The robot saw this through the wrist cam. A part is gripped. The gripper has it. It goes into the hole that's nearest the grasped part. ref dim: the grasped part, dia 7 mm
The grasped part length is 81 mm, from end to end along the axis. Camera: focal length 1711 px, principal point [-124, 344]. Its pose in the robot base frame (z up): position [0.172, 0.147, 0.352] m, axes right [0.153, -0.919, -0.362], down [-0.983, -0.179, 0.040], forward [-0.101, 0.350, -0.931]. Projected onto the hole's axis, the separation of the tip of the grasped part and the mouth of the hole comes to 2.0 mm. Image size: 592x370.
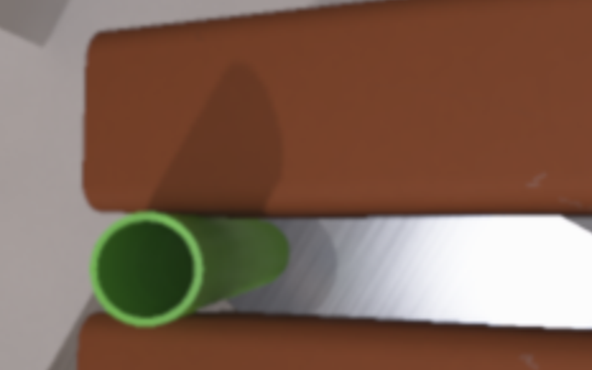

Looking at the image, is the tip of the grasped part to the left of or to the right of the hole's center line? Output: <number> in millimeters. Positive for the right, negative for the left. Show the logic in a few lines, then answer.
Tip at [256, 252], hole at [275, 265]
Gap along the axis ≈ 2.0 mm
Pushed straight in, it lands at [259, 253]
Its miss has a component of 16.4 px to the left
Scale that way ≈ 9.38 px/mm
Offset = 16.4 / 9.38 = 1.7 mm
Answer: -1.7
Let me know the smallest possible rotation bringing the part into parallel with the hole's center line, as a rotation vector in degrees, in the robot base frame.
[-4, 1, 0]
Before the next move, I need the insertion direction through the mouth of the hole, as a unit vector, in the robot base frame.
[0.00, 0.00, -1.00]
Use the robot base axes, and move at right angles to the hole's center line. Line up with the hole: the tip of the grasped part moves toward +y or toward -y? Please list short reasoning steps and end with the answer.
Move to the right ≈ 1.8 mm, along [0.16, -0.99, 0.00]
Move toward the bottom of the picture ≈ 1.3 mm, along [-0.99, -0.16, 0.00]
y: 1.8 × -0.99 + 1.3 × -0.16 = -2.0 mm
Answer: -y
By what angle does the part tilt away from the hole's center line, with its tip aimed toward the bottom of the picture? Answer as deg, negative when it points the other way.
-1
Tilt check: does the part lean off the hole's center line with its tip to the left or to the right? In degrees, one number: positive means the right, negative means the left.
-4
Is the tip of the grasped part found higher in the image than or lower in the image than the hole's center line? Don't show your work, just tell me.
Higher
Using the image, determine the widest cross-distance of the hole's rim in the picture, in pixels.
122 px
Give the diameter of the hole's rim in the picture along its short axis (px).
119 px
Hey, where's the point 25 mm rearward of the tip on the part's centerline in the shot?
[233, 256]
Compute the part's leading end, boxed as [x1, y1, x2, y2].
[223, 220, 289, 285]
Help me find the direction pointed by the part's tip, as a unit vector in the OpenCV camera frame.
[0.30, -0.06, 0.95]
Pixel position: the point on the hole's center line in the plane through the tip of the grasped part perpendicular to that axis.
[273, 265]
